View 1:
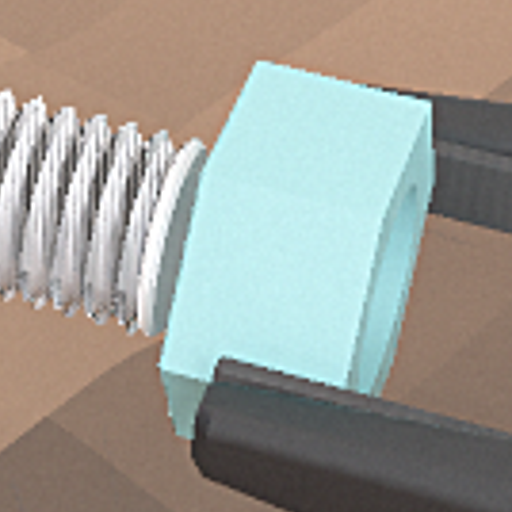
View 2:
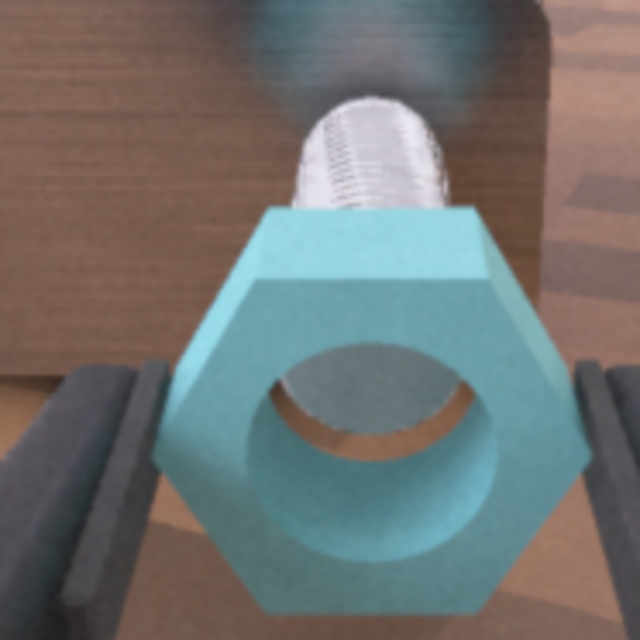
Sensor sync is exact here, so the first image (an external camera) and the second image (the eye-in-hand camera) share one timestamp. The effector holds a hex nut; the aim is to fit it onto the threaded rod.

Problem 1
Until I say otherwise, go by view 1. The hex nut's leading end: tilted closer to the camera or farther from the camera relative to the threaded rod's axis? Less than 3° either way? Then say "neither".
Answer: neither
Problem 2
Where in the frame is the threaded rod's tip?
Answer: (182, 240)
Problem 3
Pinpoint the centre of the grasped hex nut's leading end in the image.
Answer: (215, 247)
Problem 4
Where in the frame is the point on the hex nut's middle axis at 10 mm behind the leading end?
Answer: (316, 274)
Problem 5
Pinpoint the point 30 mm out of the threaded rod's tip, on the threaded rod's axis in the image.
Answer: (489, 321)
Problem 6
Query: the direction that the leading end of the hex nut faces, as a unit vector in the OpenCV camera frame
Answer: [-0.94, -0.22, 0.27]
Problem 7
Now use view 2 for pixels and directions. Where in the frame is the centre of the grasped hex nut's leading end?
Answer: (371, 365)
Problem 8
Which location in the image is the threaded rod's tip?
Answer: (371, 352)
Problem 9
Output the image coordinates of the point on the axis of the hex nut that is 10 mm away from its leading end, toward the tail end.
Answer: (371, 415)
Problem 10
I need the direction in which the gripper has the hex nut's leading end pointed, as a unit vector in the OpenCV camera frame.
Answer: [0.00, -0.38, 0.93]
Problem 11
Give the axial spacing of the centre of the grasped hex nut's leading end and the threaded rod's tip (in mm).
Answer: 3.3
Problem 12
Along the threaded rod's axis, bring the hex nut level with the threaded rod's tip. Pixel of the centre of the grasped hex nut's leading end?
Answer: (371, 350)
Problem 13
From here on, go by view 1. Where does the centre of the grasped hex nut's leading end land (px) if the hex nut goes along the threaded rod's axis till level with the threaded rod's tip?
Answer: (182, 239)
